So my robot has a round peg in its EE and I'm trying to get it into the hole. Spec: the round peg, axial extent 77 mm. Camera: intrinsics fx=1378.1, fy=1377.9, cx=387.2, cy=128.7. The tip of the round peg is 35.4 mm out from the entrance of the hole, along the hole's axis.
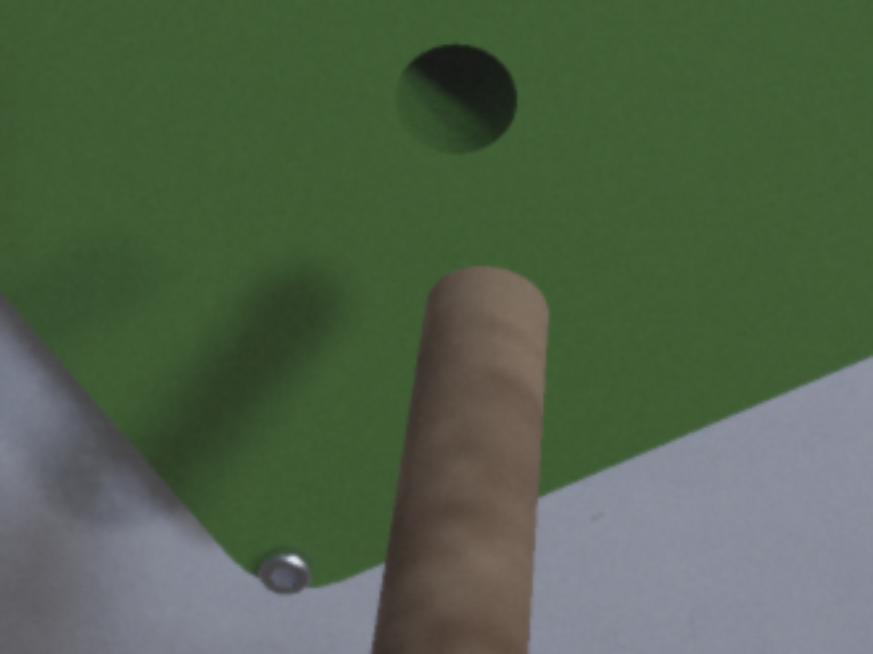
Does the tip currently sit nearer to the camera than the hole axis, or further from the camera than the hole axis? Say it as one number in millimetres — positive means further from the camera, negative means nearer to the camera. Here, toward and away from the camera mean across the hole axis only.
0.4
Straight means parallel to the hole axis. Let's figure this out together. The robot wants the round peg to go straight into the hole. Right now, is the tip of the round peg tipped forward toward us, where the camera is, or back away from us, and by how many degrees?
Forward toward us, 10.9 degrees.
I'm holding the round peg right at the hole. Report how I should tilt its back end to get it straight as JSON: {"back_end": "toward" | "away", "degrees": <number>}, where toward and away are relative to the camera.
{"back_end": "toward", "degrees": 10.9}
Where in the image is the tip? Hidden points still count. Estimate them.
(487, 298)
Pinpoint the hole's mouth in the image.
(456, 100)
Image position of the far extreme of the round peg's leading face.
(487, 329)
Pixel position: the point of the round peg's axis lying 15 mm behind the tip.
(471, 448)
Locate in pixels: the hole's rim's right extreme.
(517, 100)
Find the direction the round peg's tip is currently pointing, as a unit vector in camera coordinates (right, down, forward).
[0.13, -0.61, 0.78]
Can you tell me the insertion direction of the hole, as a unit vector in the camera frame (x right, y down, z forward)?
[0.06, -0.45, 0.89]
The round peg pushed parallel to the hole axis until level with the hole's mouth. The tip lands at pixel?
(485, 104)
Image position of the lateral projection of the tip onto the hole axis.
(449, 293)
